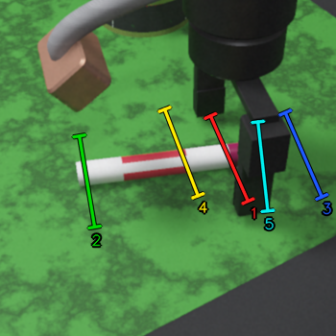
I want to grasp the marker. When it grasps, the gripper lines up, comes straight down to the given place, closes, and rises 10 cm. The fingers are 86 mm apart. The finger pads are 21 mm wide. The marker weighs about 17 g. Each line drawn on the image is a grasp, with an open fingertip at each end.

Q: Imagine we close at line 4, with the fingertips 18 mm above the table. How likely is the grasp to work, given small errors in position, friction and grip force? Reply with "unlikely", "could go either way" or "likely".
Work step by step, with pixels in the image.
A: Open fingertips: (164, 109) and (197, 195)
Way in: clear.
Between the pads: nothing. They close 2 mm short of it.
Answer: unlikely
